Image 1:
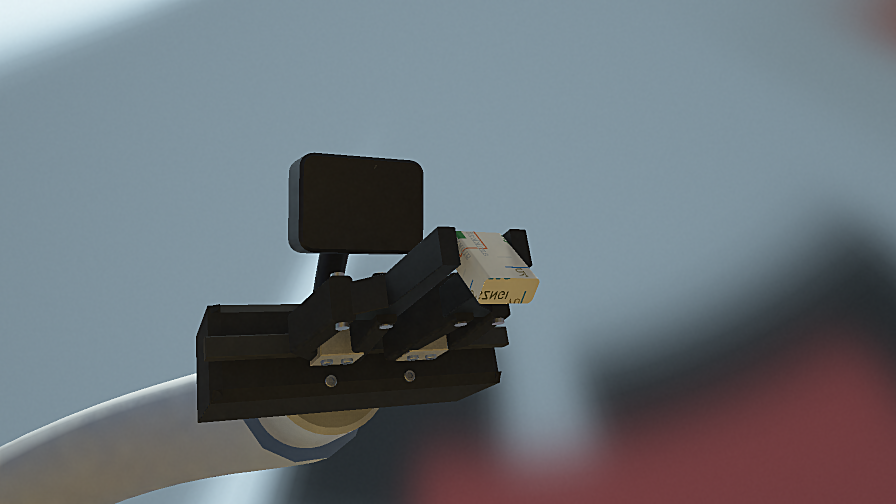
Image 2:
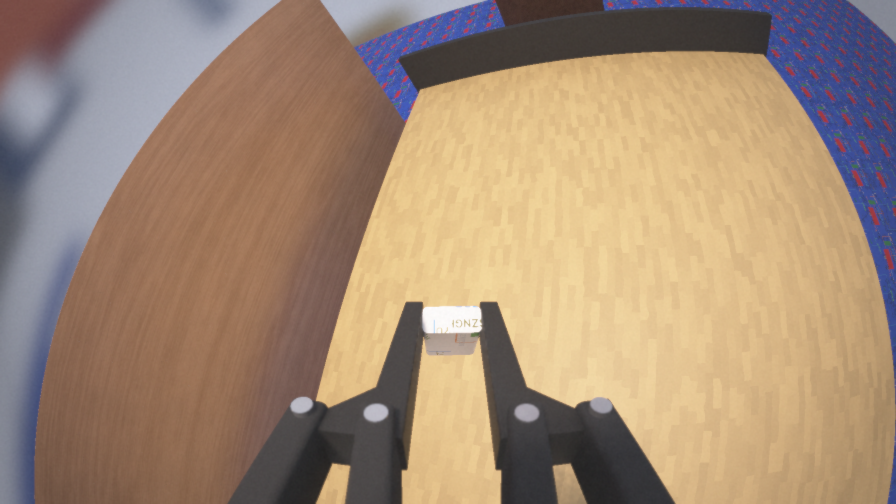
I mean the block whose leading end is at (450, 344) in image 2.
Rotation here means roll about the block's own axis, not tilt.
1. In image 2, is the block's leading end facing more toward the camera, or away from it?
Away

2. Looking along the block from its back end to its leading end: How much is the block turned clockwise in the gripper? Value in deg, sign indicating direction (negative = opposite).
-1.7
